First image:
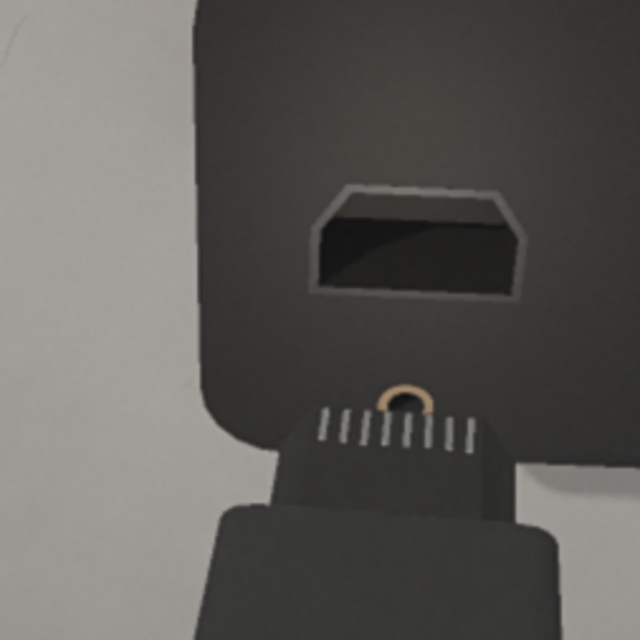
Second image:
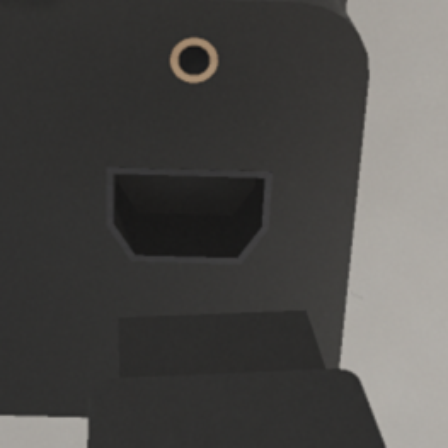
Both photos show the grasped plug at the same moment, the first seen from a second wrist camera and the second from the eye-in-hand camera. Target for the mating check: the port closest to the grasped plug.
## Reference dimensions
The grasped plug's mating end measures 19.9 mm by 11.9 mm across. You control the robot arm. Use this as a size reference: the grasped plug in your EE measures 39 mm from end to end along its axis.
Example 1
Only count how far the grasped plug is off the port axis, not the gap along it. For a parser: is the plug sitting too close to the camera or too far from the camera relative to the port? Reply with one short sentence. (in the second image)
It is too far from the camera.

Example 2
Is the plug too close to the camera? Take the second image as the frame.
No.

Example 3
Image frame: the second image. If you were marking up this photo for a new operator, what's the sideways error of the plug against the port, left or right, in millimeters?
Right, 2.2 mm

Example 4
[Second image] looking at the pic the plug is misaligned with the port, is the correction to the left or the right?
to the left

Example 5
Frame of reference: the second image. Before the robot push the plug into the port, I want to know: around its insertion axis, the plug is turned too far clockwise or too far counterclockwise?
Too far counterclockwise

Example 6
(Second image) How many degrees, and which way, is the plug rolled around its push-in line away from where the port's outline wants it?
2° counterclockwise.

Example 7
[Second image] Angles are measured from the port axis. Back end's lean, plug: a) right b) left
a

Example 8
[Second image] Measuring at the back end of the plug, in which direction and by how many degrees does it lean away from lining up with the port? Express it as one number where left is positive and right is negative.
-4°

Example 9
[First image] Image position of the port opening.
[418, 244]

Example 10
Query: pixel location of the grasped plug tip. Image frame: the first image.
[397, 460]

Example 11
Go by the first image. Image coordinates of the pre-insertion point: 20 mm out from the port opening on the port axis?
[421, 382]

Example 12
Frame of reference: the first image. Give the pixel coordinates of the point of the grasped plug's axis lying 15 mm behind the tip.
[383, 612]

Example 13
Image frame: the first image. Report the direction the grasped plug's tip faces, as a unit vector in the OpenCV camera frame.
[0.08, -0.50, 0.86]

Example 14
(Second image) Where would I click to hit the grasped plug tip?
[211, 359]

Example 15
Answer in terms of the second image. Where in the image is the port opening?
[187, 216]

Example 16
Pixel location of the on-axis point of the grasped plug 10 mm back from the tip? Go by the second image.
[222, 424]

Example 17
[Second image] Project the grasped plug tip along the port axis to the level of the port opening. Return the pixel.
[204, 221]

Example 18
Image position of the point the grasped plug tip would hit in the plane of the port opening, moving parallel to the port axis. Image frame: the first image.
[396, 238]

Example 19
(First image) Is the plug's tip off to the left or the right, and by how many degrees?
The right, 4°
